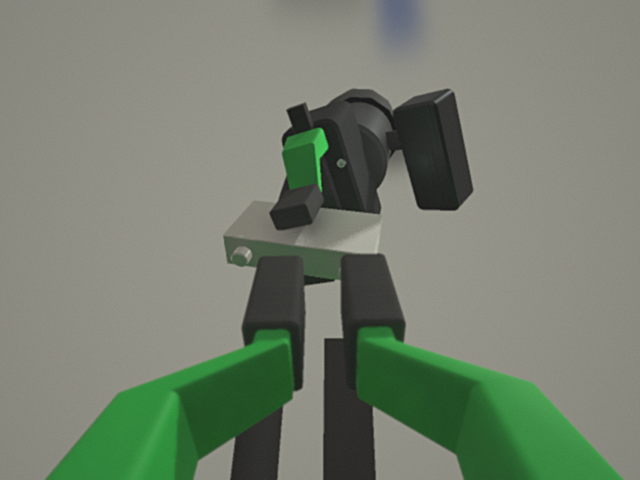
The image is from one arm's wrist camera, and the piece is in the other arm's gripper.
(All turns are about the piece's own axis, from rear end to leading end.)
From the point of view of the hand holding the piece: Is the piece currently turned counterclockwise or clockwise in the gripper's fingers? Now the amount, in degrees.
Counterclockwise, 20 degrees
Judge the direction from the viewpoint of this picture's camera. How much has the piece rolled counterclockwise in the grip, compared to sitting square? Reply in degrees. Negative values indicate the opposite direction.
-20
